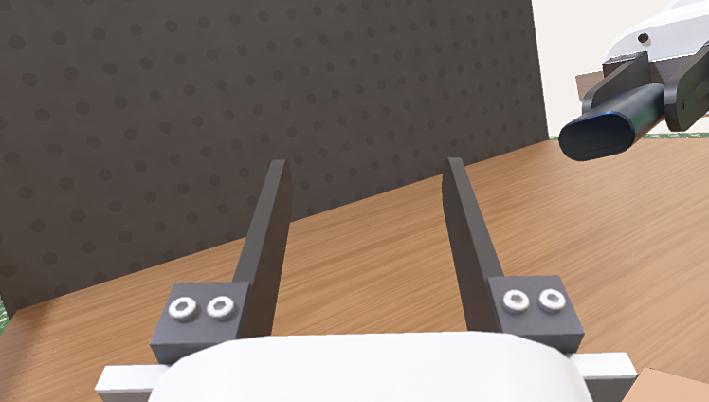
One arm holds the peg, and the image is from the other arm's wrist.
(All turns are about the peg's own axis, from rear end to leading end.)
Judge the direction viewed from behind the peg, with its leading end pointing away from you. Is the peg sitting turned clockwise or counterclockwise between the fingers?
Clockwise
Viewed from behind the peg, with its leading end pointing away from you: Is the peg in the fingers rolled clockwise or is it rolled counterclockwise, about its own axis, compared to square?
Clockwise
